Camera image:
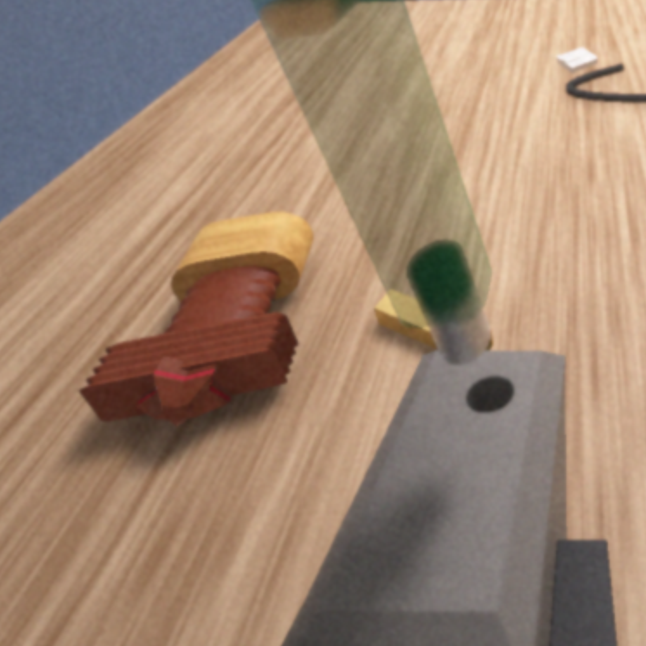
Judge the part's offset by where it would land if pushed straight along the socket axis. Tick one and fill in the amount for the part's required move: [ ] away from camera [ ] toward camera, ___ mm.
Away from camera, 7.1 mm

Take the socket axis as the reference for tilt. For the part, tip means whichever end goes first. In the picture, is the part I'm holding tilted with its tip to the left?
No

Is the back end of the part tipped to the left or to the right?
left

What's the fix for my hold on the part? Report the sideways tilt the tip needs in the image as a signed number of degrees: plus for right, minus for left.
-12°

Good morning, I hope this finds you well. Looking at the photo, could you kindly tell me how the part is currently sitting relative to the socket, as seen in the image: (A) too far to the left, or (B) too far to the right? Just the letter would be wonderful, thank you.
A

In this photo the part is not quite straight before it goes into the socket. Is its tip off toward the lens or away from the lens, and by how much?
Away from the lens, 17°

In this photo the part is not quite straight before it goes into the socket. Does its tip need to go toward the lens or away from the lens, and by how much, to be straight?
Toward the lens, 17°

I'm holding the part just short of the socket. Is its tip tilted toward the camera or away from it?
Away from the camera.
